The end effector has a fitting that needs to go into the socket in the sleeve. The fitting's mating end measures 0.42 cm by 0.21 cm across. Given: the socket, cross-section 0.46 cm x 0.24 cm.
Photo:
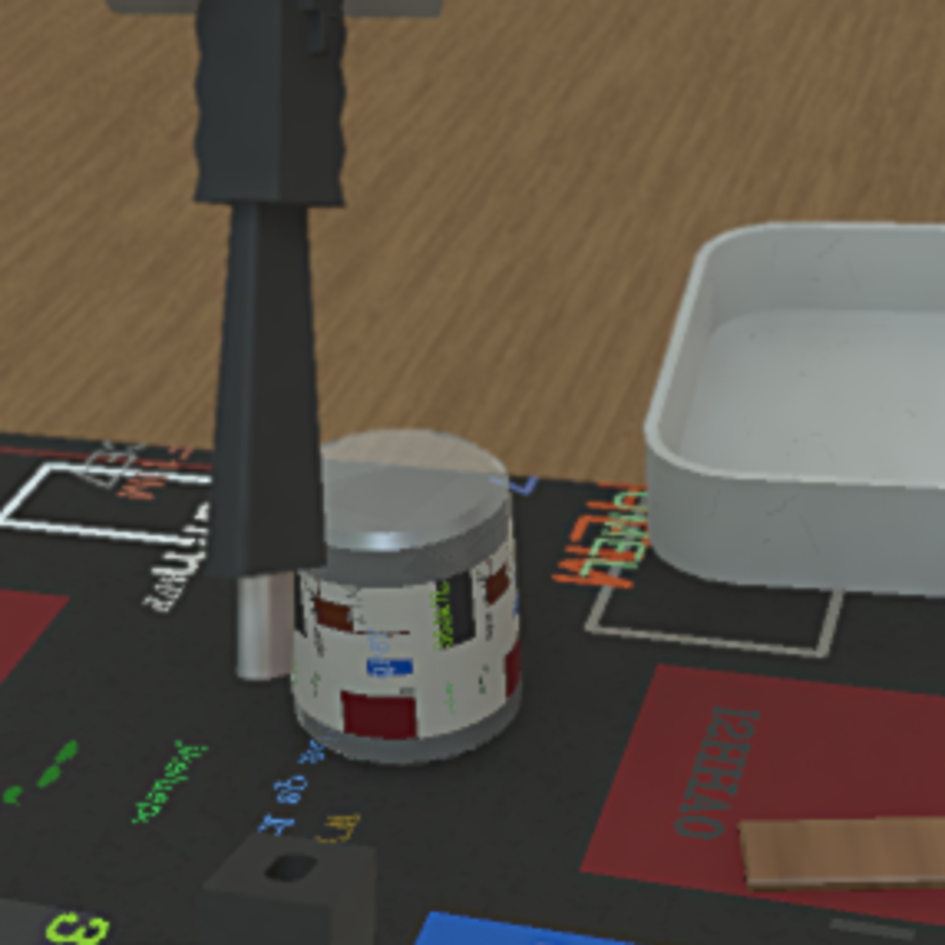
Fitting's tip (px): (265, 674)
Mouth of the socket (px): (290, 867)
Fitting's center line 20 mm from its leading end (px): (269, 322)
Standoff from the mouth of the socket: 11 mm
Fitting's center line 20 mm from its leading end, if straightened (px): (273, 325)
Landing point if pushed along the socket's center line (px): (261, 866)
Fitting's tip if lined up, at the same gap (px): (295, 675)

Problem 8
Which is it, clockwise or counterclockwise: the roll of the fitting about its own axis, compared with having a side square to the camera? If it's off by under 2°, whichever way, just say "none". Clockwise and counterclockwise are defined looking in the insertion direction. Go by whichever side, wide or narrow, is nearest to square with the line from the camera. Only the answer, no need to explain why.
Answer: Clockwise

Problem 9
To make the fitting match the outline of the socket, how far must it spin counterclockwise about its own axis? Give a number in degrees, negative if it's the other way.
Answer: 15

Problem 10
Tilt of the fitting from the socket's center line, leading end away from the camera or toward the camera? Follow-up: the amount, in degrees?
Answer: Toward, 8°

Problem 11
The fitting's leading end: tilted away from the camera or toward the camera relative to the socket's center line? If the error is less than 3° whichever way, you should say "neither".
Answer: Toward

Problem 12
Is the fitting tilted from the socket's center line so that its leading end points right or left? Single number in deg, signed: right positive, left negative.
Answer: 1
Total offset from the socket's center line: 2 mm
